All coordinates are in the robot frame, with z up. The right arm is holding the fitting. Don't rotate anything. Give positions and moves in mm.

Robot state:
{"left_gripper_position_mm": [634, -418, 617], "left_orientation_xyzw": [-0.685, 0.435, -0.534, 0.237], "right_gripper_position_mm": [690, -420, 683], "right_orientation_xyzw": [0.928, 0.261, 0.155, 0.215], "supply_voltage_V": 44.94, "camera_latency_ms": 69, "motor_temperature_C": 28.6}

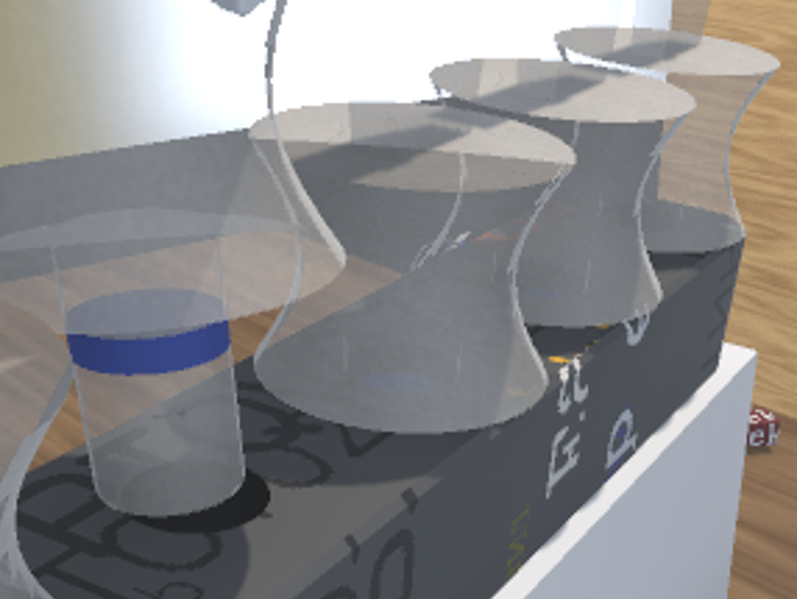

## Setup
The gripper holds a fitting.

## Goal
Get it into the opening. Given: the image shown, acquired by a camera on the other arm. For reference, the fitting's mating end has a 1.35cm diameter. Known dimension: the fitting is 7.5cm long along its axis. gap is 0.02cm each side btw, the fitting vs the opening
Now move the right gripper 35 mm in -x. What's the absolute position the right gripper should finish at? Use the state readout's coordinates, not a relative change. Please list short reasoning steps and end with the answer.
Now at [690, -420, 683]
Move by [-35, 0, 0]
x: 690 - 35 = 655
y: -420 + 0 = -420
z: 683 + 0 = 683
Answer: [655, -420, 683]
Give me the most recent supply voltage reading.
44.94 V
